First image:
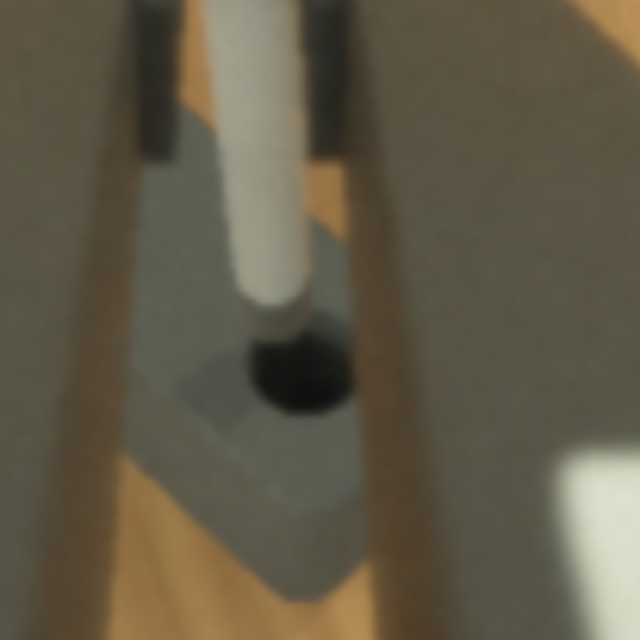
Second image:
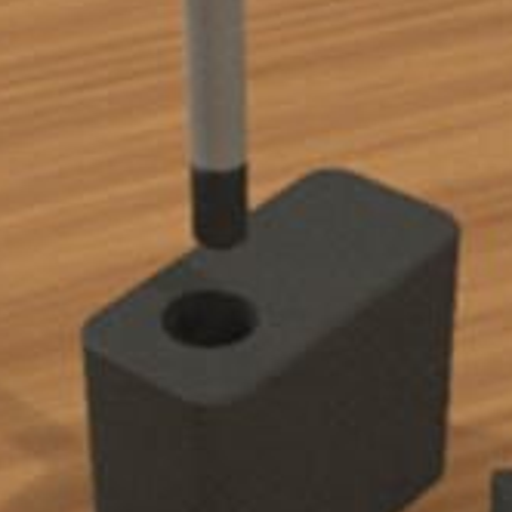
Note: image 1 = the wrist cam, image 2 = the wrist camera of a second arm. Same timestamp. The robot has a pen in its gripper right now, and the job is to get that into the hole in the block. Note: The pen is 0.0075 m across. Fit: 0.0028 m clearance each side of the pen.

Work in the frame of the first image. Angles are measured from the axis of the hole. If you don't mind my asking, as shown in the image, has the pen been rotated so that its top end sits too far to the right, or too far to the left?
Its top end sits 3° too far to the left.

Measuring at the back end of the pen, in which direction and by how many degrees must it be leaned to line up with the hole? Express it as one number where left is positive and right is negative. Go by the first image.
-3°

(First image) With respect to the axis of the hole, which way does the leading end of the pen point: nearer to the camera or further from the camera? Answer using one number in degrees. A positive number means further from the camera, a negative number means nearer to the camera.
0

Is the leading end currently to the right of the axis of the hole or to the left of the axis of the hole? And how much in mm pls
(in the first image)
3.5 mm left

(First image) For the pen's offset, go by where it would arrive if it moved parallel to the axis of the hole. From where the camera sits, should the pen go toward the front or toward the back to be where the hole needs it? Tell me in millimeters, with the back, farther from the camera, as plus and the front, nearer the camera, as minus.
-1.7 mm

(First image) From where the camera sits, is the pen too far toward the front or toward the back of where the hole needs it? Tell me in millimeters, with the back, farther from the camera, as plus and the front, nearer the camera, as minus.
+1.7 mm
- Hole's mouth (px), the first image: x=305, y=361
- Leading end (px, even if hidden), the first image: x=276, y=313
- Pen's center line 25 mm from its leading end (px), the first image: x=268, y=220
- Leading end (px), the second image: x=220, y=239
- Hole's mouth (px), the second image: x=209, y=318
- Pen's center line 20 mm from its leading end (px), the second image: x=217, y=102
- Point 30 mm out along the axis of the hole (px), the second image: x=204, y=122
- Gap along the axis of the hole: 10.2 mm
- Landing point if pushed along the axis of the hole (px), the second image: x=222, y=302
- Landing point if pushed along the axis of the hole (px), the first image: x=274, y=346

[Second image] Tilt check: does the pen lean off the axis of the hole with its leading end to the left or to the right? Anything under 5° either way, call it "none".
none
